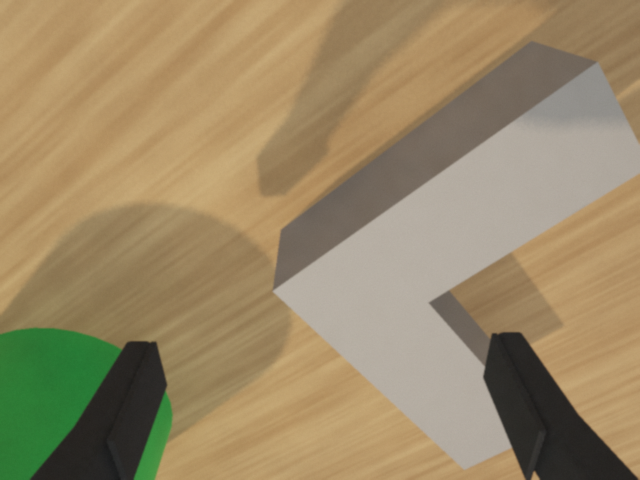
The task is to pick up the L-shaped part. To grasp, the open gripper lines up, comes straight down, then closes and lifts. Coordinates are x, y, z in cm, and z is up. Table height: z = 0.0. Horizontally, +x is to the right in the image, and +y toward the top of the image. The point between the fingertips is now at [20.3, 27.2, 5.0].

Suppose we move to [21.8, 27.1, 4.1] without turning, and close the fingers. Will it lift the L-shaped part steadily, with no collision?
No

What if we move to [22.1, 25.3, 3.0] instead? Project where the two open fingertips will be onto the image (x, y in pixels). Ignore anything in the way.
[260, 363] and [519, 357]

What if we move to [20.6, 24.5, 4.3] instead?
[199, 421] and [474, 415]

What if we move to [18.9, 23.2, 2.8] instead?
[158, 406] and [395, 400]

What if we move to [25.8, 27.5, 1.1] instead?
[388, 256] and [636, 249]

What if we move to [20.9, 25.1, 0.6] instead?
[229, 313] and [451, 307]

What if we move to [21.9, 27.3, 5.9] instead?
[230, 392] and [583, 384]

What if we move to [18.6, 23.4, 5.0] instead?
[121, 469] and [397, 463]
